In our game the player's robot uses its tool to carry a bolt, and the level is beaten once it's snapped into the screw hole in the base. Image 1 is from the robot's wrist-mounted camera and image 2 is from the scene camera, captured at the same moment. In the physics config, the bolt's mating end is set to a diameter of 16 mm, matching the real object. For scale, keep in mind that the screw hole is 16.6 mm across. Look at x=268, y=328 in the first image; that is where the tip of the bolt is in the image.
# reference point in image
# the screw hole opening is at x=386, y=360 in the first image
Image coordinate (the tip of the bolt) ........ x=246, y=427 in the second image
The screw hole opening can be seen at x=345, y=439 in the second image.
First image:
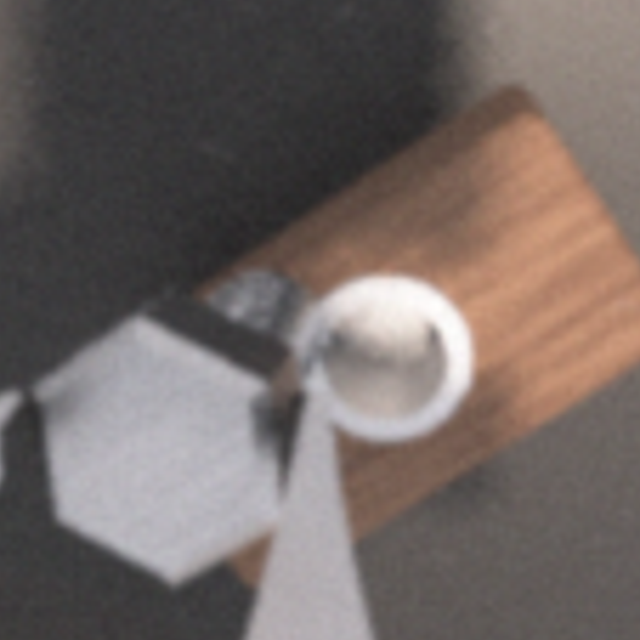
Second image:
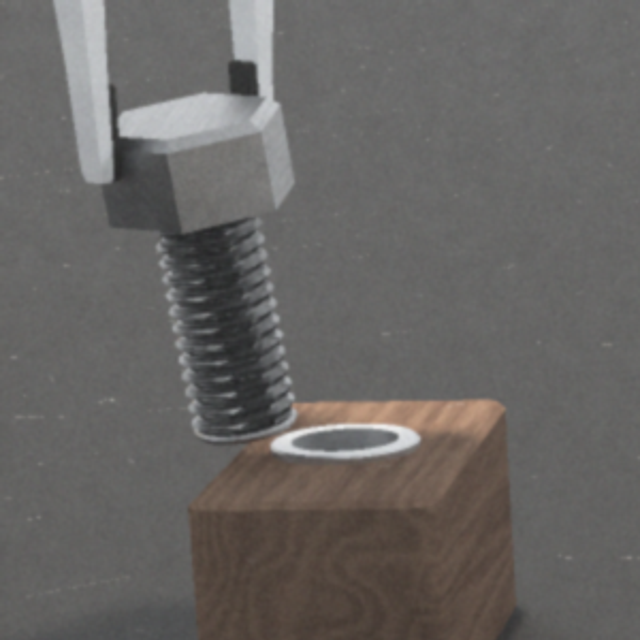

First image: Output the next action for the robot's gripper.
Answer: Swing the bolt's back end 9 degrees right, pivoting on its tip. Shift the bolt 15.8 mm right and 2.7 mm away from the camera. Then push it straight in.
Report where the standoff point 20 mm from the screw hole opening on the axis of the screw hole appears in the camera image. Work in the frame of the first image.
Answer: x=383, y=409
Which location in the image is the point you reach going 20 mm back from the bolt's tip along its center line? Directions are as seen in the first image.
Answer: x=227, y=374
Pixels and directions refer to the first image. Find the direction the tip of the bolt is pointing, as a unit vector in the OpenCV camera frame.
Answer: [0.15, -0.31, 0.94]
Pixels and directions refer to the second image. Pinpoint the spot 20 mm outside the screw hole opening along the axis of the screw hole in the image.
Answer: x=336, y=311
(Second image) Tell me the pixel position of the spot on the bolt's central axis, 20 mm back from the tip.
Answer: x=222, y=303
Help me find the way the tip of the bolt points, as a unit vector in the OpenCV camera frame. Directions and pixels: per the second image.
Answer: [0.11, 0.92, 0.37]
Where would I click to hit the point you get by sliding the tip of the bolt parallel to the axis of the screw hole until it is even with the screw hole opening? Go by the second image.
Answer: x=248, y=454
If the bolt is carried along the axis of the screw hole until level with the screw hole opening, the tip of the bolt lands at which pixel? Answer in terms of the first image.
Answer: x=271, y=319
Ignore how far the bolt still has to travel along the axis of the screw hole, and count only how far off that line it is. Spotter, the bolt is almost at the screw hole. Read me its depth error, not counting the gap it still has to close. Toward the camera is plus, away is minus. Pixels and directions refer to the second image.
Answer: +6.2 mm
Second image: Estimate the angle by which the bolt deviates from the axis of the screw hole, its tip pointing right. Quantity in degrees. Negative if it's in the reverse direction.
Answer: 6
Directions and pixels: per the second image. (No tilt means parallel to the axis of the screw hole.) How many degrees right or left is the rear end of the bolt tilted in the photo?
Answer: 6° left.
